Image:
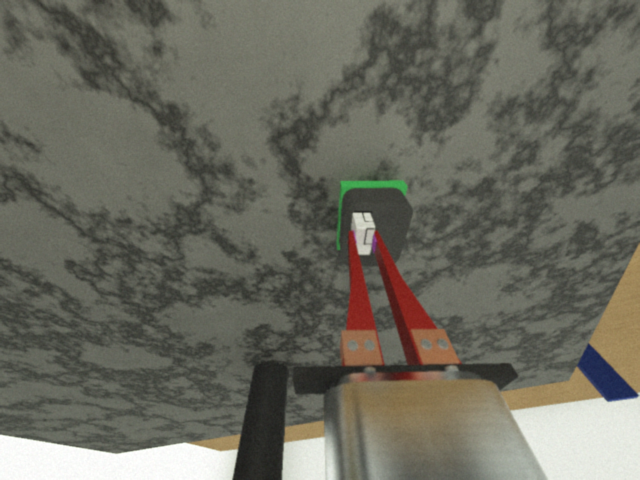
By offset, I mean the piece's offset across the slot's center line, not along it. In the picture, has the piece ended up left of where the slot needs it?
Yes
